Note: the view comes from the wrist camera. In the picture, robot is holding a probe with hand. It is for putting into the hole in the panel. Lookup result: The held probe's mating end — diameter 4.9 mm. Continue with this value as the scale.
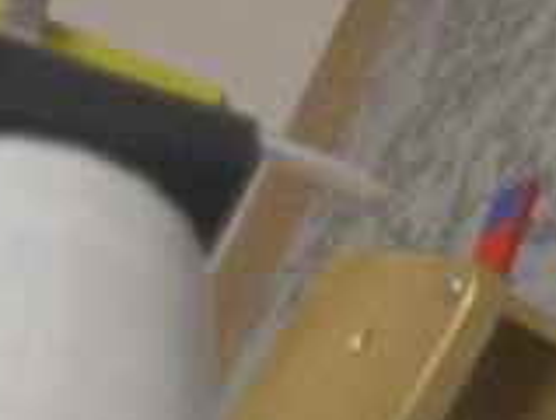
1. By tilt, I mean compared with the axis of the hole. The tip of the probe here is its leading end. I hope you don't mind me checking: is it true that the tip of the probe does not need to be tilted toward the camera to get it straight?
Yes
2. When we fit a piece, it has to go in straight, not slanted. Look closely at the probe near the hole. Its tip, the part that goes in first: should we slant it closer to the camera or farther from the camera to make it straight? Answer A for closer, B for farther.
B
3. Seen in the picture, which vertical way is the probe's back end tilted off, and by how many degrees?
Down, 10°
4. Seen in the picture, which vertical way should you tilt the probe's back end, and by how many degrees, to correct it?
Up, 10°
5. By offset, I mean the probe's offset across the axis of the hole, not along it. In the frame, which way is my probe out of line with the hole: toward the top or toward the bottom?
top
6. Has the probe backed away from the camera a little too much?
Yes
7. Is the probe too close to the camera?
No.
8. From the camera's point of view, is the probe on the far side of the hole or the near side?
The far side
